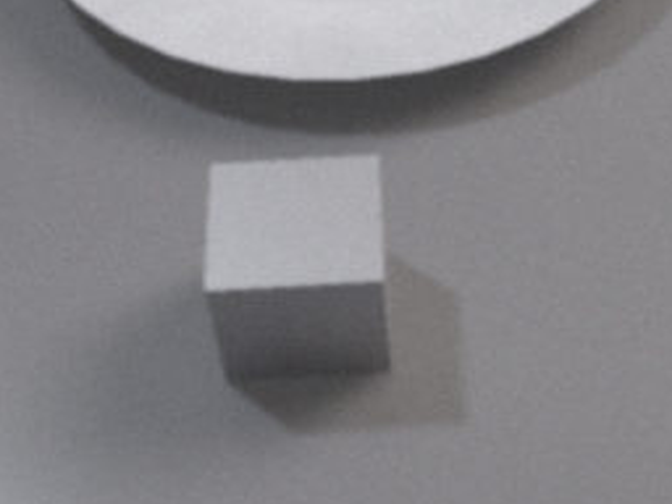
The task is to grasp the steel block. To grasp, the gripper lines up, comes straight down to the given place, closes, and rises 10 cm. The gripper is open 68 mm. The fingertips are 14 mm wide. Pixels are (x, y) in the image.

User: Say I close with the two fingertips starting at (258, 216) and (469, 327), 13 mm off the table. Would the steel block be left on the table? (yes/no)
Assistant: yes
